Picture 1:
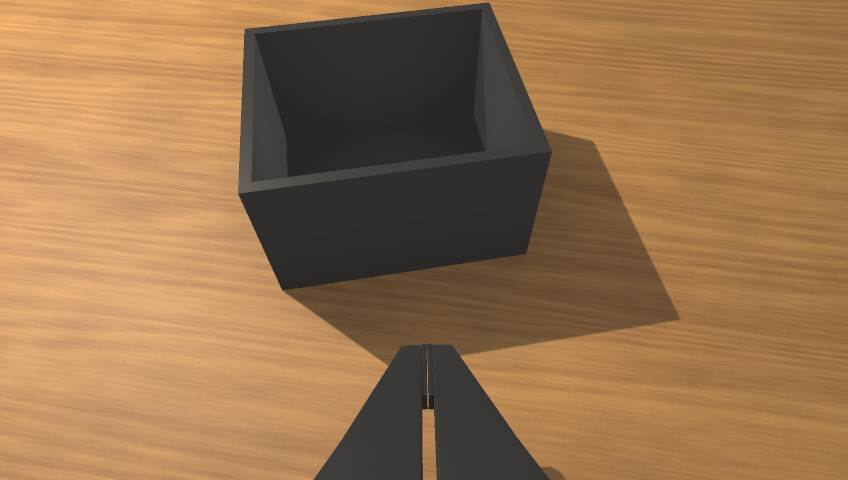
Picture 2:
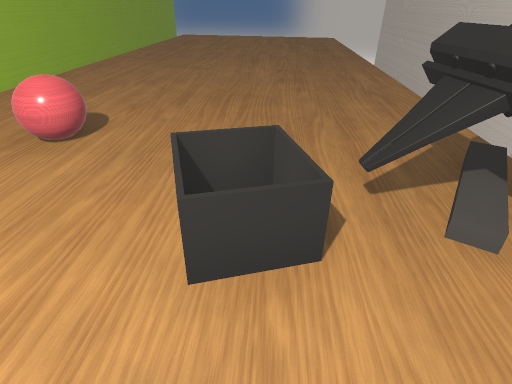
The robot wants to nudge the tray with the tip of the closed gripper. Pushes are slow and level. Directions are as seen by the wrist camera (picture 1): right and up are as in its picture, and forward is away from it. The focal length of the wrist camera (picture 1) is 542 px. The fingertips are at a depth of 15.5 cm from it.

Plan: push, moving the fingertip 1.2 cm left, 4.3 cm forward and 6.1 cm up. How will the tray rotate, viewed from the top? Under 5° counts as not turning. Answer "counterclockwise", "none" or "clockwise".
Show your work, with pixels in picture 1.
The push goes from (426, 350) to (393, 160).
In picture 1, it goes mostly up.
The center of mass is at (388, 153). Projected to the push's height, it's at (386, 125).
The push's line passes through the center of mass.
Pushing up, through the center of mass, slides it with almost no turn.
Answer: none
